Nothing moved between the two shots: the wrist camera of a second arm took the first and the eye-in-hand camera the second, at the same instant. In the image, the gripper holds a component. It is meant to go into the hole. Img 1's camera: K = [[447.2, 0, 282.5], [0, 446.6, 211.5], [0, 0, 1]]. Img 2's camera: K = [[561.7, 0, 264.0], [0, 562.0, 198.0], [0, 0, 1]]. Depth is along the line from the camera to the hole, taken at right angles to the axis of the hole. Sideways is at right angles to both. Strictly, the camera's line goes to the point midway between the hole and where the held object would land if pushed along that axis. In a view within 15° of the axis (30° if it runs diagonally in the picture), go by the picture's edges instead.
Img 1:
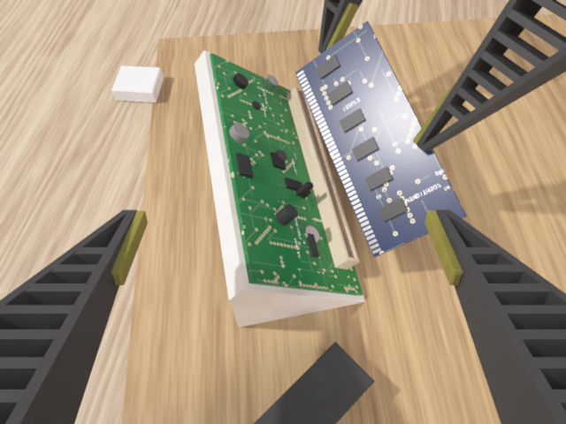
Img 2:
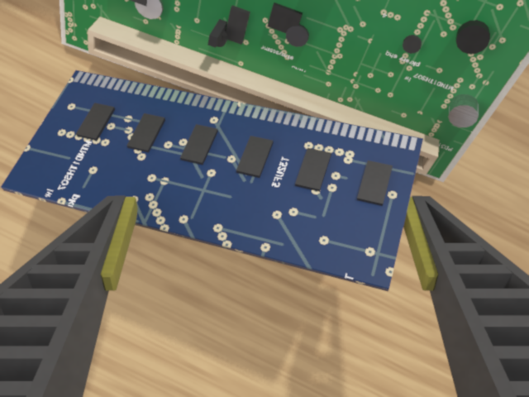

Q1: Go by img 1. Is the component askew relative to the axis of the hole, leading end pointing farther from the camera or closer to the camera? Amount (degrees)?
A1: 10° closer

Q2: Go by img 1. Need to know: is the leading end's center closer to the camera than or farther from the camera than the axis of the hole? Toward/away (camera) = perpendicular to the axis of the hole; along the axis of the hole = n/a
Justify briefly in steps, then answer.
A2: Img 1: leading end at [332, 159], hole at [324, 164]
Img 2: leading end at [237, 103], hole at [259, 103]
Let g be the gap along the axis, d the offset away from img 1's camera, and s the offset downward in img 1
s ≈ 0.4 mm
In img 1 it looks 4.4 mm out along the axis: 0.87 g + 0.49 d = 4.4
In img 2 it looks -5.3 mm across the axis (right is positive): 0.72 d - 0.69 s = -5.3
Solving: g = 9.0 mm, d = -7.0 mm
Final answer: Closer

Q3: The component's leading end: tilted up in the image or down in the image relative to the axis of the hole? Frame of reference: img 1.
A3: Up

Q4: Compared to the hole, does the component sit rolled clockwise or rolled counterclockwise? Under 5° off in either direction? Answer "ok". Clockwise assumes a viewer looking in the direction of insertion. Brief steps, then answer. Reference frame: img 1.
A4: Across its leading end, its midline runs from [297, 77] to [372, 252]
Matched to the hole, that would run from [309, 87] to [360, 248]
So it's rolled about 15° counterclockwise
Final answer: Counterclockwise
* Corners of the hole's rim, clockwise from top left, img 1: [298, 90], [304, 93], [355, 257], [349, 256]
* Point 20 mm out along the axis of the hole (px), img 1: [355, 138]
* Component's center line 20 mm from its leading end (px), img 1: [372, 135]
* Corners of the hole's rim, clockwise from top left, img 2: [94, 37], [428, 158], [421, 168], [94, 49]
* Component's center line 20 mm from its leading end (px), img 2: [208, 167]
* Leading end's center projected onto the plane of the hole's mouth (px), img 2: [246, 83]
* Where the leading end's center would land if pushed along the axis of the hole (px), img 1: [318, 170]
